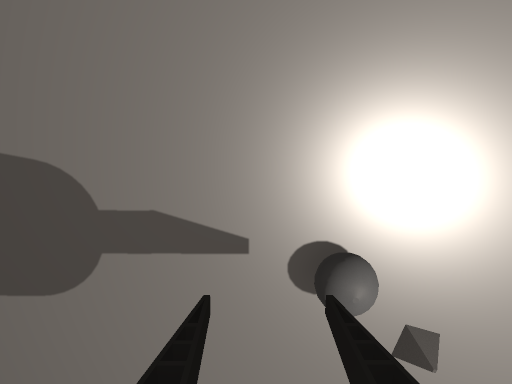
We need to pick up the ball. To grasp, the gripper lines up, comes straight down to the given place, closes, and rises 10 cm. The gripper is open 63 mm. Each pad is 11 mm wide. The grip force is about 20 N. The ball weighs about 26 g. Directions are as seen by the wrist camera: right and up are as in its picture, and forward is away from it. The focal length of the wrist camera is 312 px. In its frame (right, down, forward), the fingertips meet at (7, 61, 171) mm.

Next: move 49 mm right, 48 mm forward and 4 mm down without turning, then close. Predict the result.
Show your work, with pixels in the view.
Open fingertips: (291, 284) and (380, 284)
Their height above the table: 25 mm
Way in: clear.
The fingers overlap it by 19 mm from their tips.
Width at the pads: 42 mm
Once gripped, the pads press on it about 10° from head-on.
Weight: about 26 g
Center of mass: (345, 283), 1 mm horizontally from the middle of where it's gripped
The pads can hold that.
Answer: It's held firmly, and lifts cleanly.
